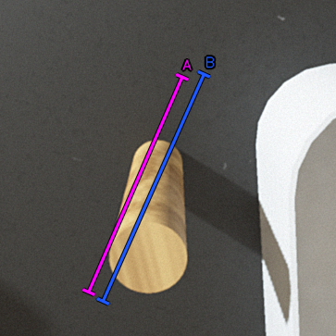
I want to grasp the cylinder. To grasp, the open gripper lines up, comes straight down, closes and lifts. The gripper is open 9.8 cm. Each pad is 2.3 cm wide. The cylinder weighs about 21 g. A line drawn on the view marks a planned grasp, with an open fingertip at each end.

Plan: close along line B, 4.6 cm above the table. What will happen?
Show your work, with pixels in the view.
Open fingertips: (103, 301) and (203, 74)
Way in: clear.
The fingers overlap it by 4.3 cm from their tips.
Width at the pads: 2.2 cm
Once gripped, the pads press on it head-on.
Weight: about 21 g
Center of mass: (154, 200), 0.2 cm horizontally from the middle of where it's gripped
The pads can hold that.
Answer: It's held firmly, and lifts cleanly.
